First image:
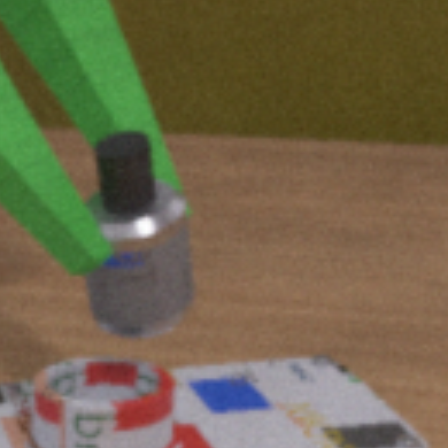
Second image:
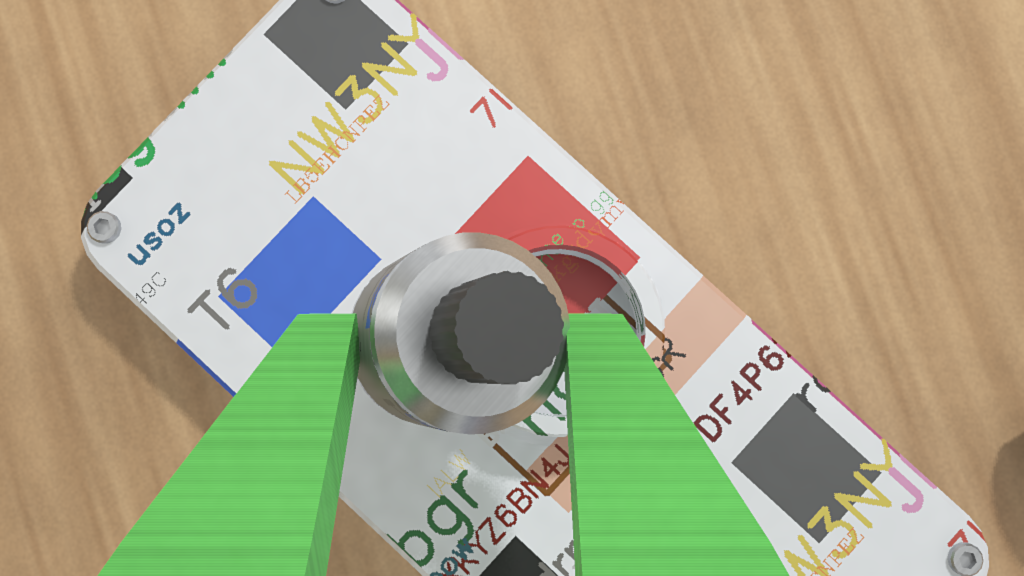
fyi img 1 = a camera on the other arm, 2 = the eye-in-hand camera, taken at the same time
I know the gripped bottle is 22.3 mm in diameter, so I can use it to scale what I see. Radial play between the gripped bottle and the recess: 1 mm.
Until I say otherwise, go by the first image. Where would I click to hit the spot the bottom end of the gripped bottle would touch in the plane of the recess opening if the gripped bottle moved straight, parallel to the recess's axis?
[142, 355]
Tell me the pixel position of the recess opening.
[104, 380]
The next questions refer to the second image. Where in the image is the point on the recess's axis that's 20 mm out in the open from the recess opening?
[566, 323]
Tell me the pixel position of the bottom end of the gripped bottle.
[429, 339]
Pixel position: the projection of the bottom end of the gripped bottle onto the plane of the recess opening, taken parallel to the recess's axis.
[434, 341]
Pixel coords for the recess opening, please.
[559, 330]
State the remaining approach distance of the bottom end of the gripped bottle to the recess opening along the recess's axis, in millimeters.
9.1 mm
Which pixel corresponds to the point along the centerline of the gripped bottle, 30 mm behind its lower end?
[488, 330]
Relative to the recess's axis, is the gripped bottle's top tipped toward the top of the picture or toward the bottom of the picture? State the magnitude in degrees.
0°
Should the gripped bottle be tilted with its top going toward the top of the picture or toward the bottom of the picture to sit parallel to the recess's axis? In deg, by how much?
0°
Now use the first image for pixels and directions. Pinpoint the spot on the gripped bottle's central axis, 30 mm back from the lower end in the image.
[126, 182]
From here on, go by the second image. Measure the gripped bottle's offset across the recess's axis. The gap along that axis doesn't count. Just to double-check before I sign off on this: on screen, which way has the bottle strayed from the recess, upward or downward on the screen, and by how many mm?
Downward, 1.6 mm
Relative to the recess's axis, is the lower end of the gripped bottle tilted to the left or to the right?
Left
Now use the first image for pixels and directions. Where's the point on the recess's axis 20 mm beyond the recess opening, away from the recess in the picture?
[106, 285]
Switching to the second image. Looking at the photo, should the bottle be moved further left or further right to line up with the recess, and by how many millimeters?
Further right, 17.4 mm
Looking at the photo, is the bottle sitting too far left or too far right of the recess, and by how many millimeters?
Too far left, 17.4 mm
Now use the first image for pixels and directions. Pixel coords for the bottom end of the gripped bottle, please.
[144, 314]
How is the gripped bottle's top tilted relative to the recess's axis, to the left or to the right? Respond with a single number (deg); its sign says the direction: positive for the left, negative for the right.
9
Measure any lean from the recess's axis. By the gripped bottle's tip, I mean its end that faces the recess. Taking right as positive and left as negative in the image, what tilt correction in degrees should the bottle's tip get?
-9°
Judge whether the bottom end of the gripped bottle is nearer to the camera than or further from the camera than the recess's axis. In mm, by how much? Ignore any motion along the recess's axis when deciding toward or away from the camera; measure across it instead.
Further, 15.6 mm
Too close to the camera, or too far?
Too far.
